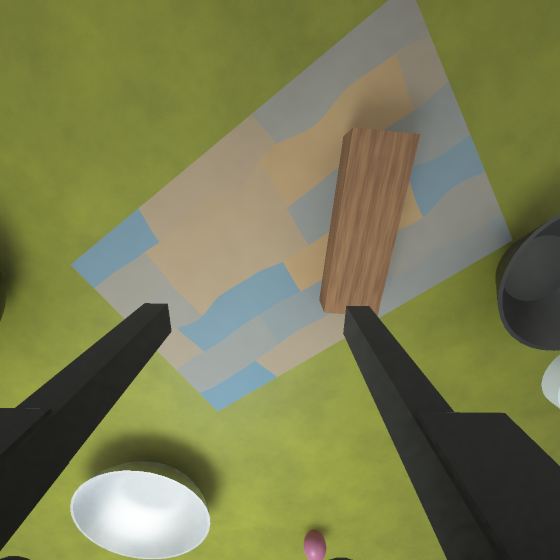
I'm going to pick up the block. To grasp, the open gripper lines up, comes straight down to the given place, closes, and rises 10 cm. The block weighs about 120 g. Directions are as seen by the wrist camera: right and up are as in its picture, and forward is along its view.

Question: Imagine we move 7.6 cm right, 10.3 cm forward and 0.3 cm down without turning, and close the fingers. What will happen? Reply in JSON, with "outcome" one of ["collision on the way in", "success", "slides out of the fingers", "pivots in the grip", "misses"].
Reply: {"outcome": "success"}
